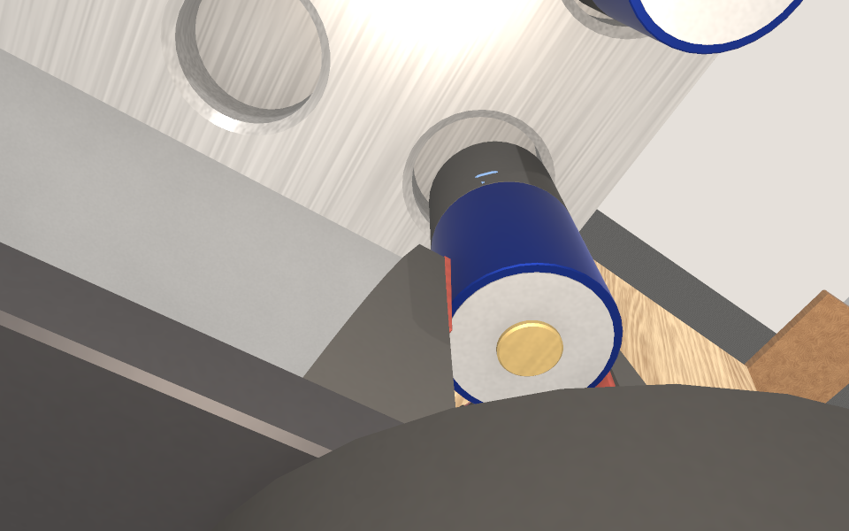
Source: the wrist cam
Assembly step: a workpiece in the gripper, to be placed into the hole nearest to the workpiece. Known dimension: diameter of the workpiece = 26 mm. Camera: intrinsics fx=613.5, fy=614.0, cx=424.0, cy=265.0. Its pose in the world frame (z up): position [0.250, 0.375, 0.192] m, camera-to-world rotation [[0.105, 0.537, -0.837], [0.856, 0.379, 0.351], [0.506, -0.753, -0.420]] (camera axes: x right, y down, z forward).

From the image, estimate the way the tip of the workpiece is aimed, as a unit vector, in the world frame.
[-0.99, 0.11, 0.00]

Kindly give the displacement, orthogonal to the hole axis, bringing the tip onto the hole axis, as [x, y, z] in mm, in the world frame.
[-0.4, -2.7, 0.0]

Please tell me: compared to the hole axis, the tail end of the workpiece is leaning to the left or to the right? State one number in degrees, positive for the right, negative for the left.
1

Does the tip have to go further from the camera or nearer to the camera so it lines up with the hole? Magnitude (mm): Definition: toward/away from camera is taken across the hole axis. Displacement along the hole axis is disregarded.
1.9 mm nearer

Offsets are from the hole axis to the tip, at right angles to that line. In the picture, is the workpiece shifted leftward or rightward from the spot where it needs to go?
It's shifted rightward.

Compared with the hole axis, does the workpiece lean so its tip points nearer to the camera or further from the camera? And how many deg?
1° nearer

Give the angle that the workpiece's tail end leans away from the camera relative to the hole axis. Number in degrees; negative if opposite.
1
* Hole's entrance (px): (478, 185)
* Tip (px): (490, 200)
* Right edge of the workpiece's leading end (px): (552, 187)
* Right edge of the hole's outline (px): (545, 172)
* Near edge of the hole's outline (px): (465, 121)
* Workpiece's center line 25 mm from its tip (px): (506, 258)
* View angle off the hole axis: 22°
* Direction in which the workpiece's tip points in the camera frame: [-0.01, -0.49, 0.87]
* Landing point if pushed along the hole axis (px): (489, 192)
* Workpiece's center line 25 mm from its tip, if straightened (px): (502, 256)
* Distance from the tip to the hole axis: 2.7 mm
